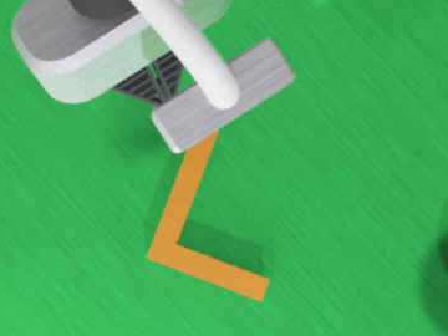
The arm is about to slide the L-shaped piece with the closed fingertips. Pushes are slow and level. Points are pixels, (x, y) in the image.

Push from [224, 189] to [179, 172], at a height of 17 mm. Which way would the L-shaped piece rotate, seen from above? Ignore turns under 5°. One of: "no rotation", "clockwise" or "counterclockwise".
counterclockwise
